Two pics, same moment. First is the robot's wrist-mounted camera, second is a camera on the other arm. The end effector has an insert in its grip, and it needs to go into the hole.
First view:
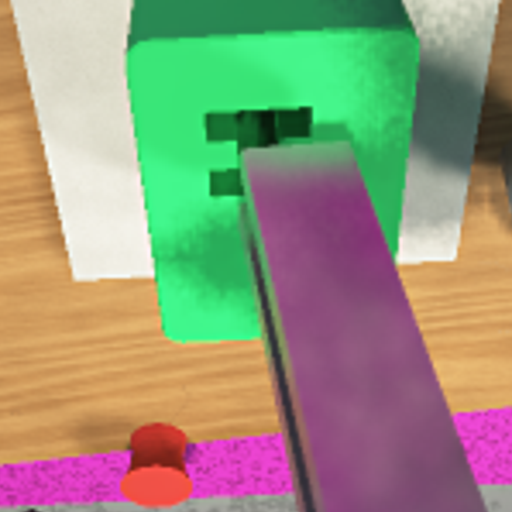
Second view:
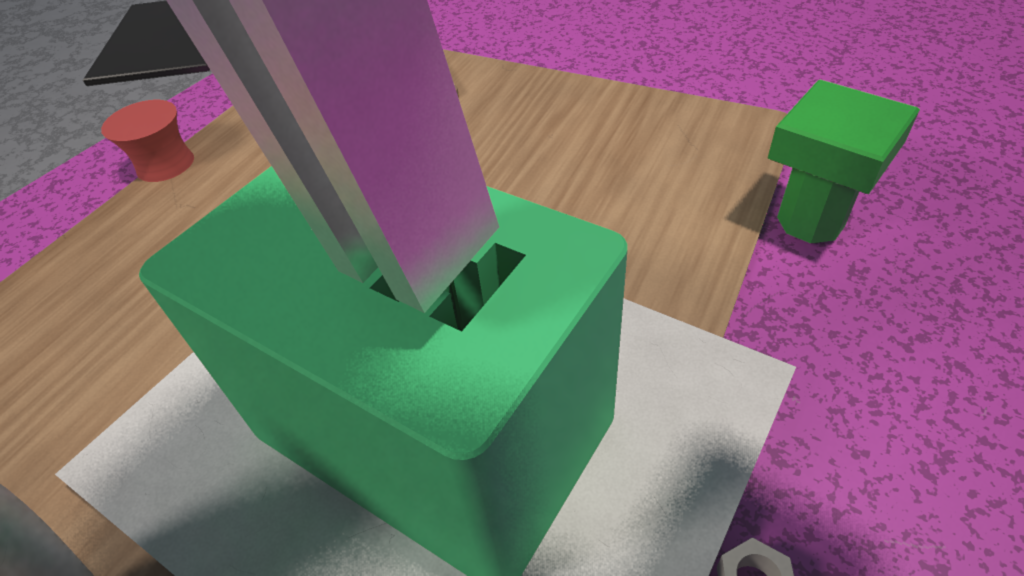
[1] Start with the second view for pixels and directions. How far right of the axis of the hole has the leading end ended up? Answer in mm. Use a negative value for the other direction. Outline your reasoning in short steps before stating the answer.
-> Leading end at x=418, y=249, hole at x=448, y=271
Gap along the axis ≈ 11.6 mm
Pushed straight in, it lands at x=428, y=290
Its miss has a component of 23.5 px left
Scale that way ≈ 4.93 px/mm
Offset = 23.5 / 4.93 = 4.8 mm
Answer: -4.8

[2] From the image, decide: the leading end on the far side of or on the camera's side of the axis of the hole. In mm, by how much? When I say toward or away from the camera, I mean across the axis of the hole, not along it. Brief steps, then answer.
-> The second view: leading end at x=418, y=249, hole at x=448, y=271
The first view: leading end at x=291, y=185, hole at x=259, y=153
Let g be the gap along the axis, d the offset away from the second view's camera, and s the offset to the right in the second view
s ≈ -4.8 mm
In the second view it looks 5.2 mm out along the axis: 0.7 g + 0.71 d + 0.02 s = 5.2
In the first view it looks 6.2 mm across the axis (right is positive): -0.73 d - 0.68 s = 6.2
Solving: g = 11.6 mm, d = -4.0 mm
Answer: 4.0 mm to the camera's side

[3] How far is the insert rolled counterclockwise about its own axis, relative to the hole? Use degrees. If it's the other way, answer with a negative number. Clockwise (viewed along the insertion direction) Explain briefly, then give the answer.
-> Across its leading end, its midline runs from x=379, y=291 to x=454, y=210
Matched to the hole, that would run from x=382, y=292 to x=451, y=209
So it's rolled about 3° clockwise
Answer: -3

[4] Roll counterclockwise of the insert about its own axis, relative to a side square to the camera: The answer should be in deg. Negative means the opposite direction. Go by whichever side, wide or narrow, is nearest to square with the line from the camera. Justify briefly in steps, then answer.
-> Across its leading end, its midline runs from x=379, y=291 to x=454, y=210
Square to the camera, that would run from x=363, y=274 to x=472, y=224
So it's rolled about 31° counterclockwise
Answer: +31
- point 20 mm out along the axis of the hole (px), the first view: x=264, y=210
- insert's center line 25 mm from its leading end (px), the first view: x=316, y=271
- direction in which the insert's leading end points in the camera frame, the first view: [-0.13, -0.70, 0.70]
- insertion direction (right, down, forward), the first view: [-0.02, -0.64, 0.77]
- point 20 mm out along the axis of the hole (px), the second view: x=432, y=196
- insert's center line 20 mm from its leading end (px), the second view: x=379, y=167
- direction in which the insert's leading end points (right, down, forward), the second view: [0.21, 0.62, 0.76]
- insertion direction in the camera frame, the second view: [0.07, 0.66, 0.74]
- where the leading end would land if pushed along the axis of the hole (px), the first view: x=287, y=153

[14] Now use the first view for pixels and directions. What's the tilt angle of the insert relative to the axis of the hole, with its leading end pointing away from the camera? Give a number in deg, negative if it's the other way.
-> -6

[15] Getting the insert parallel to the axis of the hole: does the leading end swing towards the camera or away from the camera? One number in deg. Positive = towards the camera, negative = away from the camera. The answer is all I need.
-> -6
